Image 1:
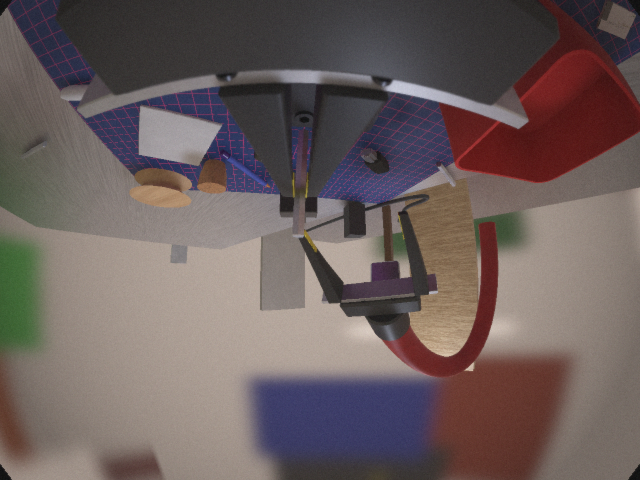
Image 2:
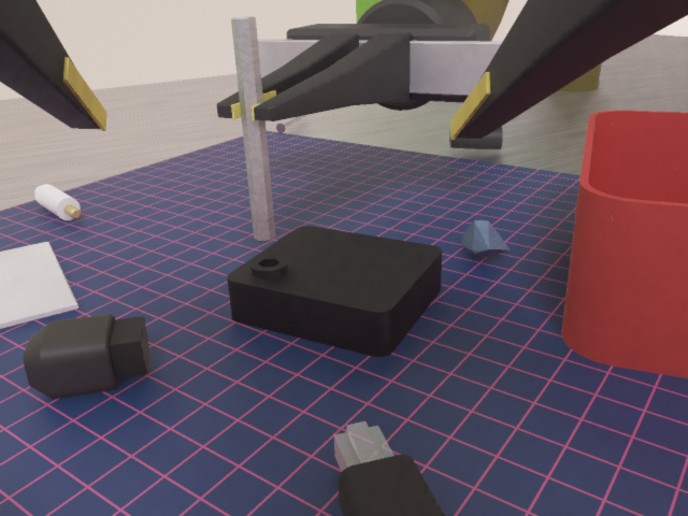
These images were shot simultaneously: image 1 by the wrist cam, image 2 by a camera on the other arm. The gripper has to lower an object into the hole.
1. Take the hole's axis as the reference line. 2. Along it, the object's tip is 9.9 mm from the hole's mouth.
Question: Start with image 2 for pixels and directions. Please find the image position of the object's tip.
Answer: (264, 238)
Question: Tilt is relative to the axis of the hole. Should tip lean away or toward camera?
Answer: away
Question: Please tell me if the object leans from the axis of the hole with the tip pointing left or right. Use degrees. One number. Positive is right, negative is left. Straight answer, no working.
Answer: 1
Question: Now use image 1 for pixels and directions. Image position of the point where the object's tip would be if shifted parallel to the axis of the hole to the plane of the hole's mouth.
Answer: (304, 120)
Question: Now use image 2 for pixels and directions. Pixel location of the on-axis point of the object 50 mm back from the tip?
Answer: (250, 94)
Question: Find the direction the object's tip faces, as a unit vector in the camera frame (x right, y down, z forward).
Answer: [0.05, 0.93, 0.37]
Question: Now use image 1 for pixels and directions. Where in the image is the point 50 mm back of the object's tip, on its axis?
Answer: (299, 198)
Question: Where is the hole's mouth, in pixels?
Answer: (304, 119)
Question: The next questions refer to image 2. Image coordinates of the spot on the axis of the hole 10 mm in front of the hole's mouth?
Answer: (266, 237)
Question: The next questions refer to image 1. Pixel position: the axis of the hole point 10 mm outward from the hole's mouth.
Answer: (304, 130)
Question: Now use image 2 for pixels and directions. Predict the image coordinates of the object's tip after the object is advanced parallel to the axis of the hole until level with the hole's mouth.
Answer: (267, 263)
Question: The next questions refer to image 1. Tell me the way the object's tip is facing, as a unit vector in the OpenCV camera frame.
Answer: [0.02, -0.98, 0.20]
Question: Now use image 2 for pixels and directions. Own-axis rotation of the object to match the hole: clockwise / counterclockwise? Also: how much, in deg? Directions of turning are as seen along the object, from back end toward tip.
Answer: clockwise, 2°
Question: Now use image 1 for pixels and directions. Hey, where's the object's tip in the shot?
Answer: (303, 131)
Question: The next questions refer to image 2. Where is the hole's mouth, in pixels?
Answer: (268, 262)
